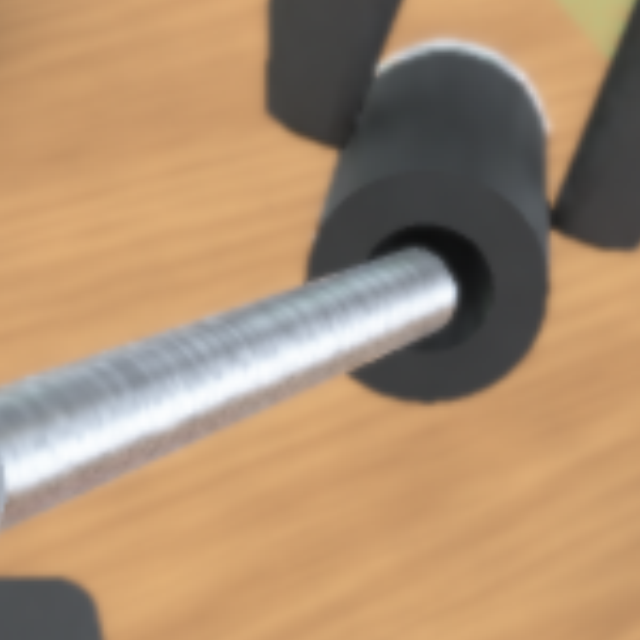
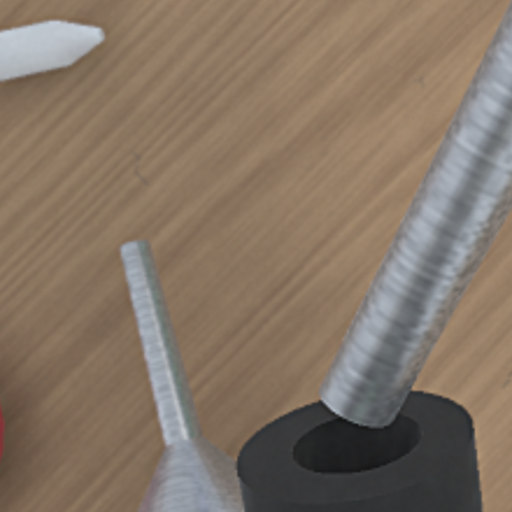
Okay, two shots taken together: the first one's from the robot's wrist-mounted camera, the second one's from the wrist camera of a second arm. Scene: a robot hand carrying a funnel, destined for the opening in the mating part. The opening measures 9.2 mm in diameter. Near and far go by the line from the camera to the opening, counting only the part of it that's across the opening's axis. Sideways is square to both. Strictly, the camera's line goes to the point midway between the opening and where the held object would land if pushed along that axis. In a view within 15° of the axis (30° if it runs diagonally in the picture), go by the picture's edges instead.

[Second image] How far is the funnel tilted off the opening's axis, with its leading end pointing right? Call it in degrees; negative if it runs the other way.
-31

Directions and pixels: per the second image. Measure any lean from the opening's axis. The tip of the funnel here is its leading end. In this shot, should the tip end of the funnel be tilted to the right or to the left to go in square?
It should be tilted to the right.

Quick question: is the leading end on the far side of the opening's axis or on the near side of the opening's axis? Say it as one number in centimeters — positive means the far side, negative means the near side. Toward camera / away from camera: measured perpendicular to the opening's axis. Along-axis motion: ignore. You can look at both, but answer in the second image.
-0.13

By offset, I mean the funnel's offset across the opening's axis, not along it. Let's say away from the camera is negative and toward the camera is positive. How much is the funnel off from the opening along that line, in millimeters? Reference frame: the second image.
+1.3 mm

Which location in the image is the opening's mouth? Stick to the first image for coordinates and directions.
[426, 288]

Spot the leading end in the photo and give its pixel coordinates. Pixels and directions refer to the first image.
[418, 290]

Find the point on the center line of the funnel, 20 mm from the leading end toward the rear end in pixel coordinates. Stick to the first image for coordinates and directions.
[229, 366]

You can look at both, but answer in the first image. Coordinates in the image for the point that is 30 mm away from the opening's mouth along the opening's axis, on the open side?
[398, 488]

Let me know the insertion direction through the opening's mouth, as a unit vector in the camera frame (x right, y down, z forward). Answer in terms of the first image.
[0.01, -0.17, 0.99]

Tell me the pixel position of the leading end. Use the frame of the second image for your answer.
[357, 403]

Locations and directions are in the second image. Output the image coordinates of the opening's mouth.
[358, 441]

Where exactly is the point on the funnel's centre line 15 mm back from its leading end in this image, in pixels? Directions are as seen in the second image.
[449, 228]

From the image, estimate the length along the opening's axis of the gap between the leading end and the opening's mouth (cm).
0.37 cm

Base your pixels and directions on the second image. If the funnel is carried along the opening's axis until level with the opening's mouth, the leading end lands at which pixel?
[363, 448]

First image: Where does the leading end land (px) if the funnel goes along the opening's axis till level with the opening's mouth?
[421, 270]
